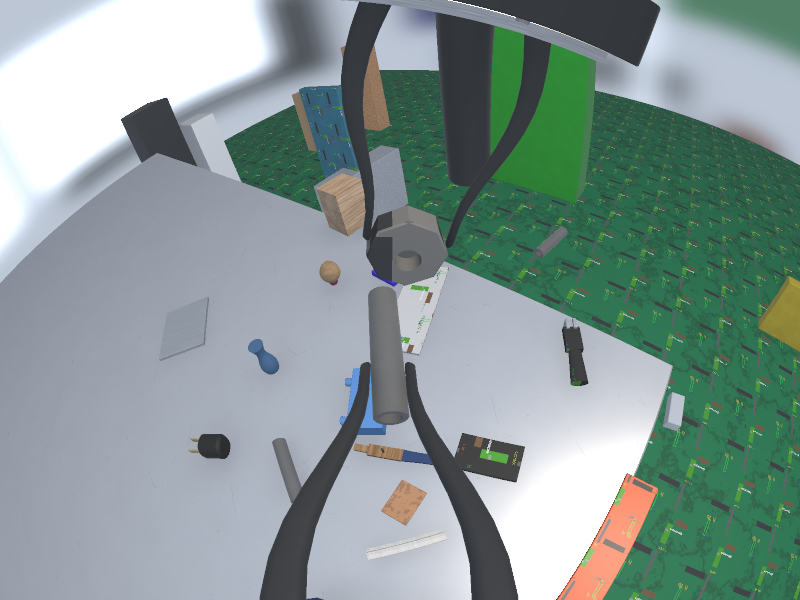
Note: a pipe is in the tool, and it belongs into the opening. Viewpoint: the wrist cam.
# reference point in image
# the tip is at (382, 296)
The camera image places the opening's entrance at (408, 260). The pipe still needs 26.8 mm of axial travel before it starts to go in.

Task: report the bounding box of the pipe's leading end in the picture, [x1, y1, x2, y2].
[368, 286, 396, 305]

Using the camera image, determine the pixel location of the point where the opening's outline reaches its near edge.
(407, 250)

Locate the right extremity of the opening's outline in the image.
(421, 260)

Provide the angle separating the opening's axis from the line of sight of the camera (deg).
39.3

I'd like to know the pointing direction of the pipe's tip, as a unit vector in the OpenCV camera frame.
[-0.08, -0.72, 0.69]

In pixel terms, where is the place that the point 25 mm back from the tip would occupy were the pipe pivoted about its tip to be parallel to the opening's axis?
(382, 337)

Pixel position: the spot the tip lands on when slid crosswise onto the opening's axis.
(411, 296)

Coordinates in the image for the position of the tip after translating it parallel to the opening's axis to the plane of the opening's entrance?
(381, 261)

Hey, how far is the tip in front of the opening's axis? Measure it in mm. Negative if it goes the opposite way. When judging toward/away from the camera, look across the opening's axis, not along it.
1.0

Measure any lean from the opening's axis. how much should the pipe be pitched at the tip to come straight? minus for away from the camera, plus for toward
-2.2°

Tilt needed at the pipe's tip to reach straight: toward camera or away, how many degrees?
Away, 2.2°

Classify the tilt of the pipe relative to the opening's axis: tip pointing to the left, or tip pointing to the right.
left

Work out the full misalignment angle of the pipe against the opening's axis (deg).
3.1
